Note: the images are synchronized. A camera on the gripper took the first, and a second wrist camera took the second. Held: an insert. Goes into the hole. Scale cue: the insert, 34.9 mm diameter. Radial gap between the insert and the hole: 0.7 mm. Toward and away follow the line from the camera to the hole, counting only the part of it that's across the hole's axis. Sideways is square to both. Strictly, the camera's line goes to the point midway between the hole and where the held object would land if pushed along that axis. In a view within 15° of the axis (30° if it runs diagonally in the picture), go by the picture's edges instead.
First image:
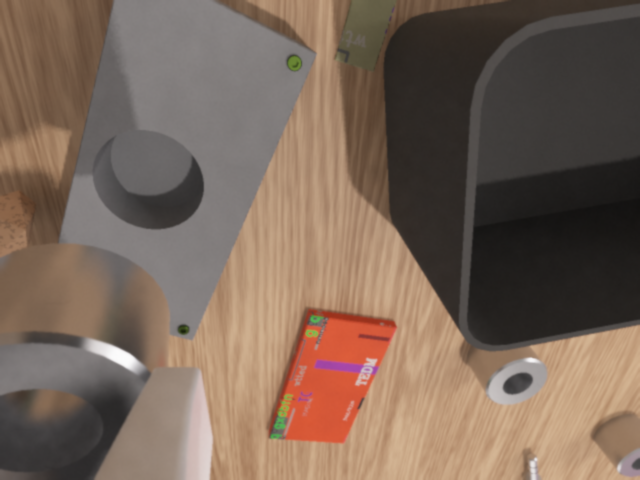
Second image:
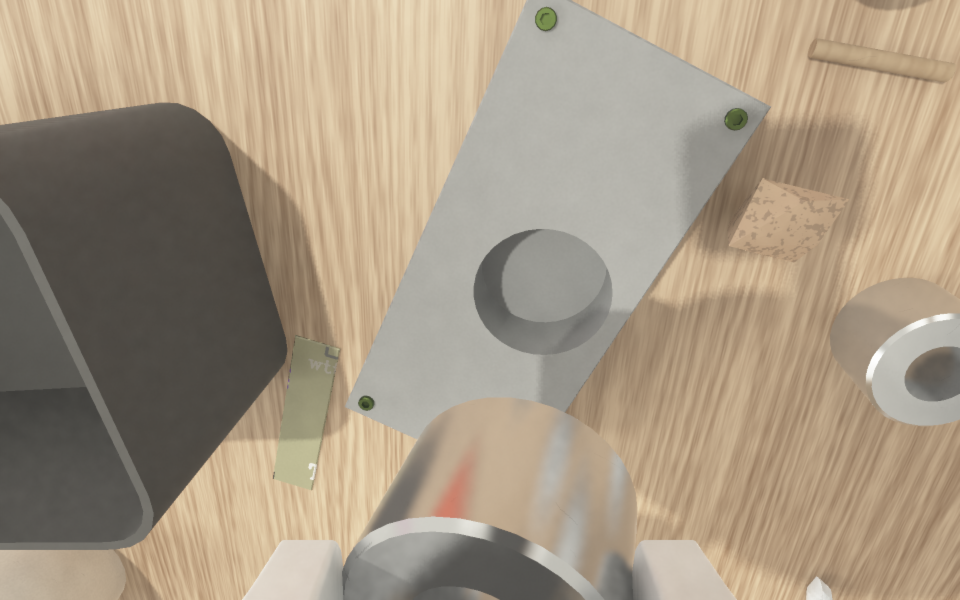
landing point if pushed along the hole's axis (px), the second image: [534, 294]
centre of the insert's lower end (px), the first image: [73, 323]
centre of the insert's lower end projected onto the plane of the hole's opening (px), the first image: [155, 182]
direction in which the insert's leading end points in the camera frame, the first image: [-0.28, -0.46, 0.84]
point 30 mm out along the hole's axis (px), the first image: [125, 221]
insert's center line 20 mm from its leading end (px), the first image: [44, 408]
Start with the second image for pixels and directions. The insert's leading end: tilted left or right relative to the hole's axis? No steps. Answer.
right
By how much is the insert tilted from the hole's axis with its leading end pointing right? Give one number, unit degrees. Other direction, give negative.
9
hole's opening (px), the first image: [149, 182]
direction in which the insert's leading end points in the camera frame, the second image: [0.27, -0.41, 0.87]
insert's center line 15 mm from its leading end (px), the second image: [493, 575]
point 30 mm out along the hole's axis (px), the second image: [538, 352]
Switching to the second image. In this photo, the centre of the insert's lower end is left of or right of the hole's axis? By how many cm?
left, 0.20 cm
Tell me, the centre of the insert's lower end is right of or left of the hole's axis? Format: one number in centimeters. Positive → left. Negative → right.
0.20
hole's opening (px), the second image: [542, 294]
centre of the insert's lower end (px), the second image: [518, 495]
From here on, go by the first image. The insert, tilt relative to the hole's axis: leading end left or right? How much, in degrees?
left, 7 degrees
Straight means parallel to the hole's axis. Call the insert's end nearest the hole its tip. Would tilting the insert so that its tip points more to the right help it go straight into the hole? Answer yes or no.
yes
